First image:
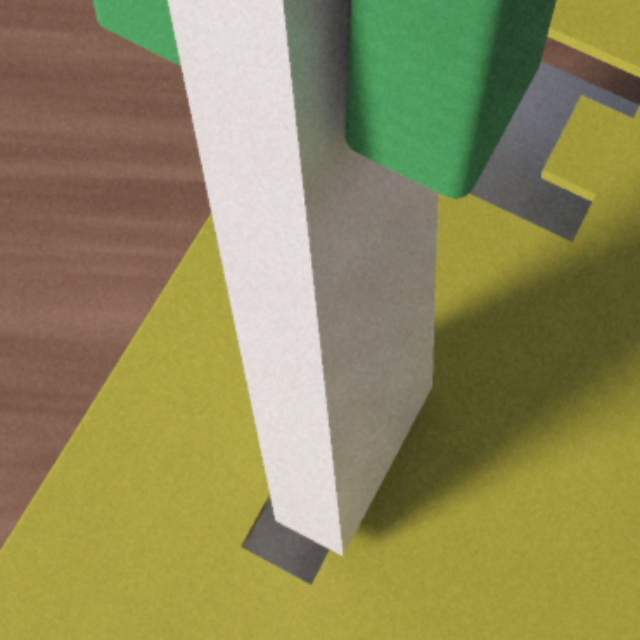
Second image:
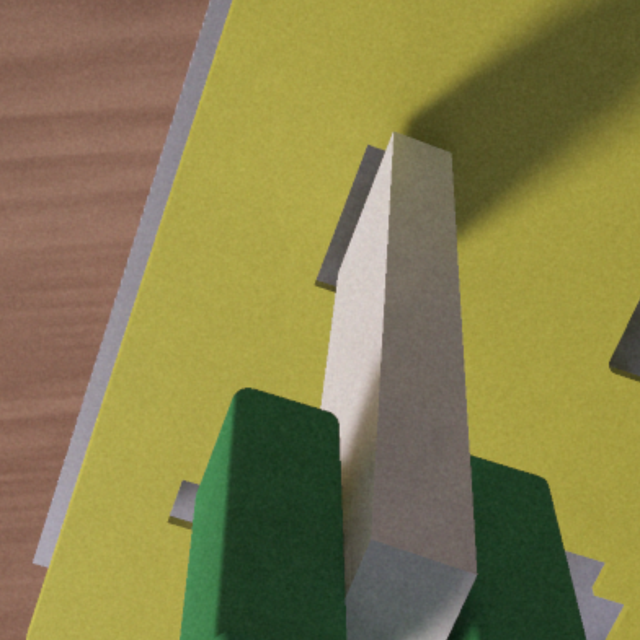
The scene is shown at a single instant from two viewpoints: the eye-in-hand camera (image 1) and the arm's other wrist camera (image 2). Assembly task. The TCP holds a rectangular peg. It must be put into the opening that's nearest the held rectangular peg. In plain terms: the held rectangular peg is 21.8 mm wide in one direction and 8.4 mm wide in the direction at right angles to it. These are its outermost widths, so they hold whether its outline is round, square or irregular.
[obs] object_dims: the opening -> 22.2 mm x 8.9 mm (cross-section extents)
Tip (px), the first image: [355, 451]
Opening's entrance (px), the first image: [323, 476]
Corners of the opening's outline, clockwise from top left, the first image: [335, 374], [403, 408], [311, 585], [240, 546]
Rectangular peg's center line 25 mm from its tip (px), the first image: [349, 365]
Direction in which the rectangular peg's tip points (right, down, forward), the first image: [0.02, 0.57, 0.82]
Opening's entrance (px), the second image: [370, 226]
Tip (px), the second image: [393, 213]
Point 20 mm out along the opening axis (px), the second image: [372, 284]
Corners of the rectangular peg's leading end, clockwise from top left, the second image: [393, 131], [451, 152], [394, 292], [338, 272]
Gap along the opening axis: 1.9 mm
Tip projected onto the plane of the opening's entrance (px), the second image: [393, 208]
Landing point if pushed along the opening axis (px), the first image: [355, 456]
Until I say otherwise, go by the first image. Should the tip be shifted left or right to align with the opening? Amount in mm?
Left, 3.6 mm
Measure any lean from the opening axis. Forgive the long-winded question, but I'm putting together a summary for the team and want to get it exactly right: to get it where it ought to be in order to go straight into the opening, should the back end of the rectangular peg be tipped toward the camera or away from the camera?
Toward
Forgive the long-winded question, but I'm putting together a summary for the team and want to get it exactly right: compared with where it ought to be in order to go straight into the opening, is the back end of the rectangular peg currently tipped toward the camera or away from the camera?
Away
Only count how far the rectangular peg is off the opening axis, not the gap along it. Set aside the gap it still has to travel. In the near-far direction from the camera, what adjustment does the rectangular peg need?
Move it nearer the camera.
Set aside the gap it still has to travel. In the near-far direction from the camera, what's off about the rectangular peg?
It's too far from the camera.
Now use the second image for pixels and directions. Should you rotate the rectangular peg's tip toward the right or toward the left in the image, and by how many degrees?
Toward the left, 2°
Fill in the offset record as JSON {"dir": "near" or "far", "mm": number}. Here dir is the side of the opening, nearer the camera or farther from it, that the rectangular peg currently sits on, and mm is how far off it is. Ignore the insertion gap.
{"dir": "near", "mm": 2.5}
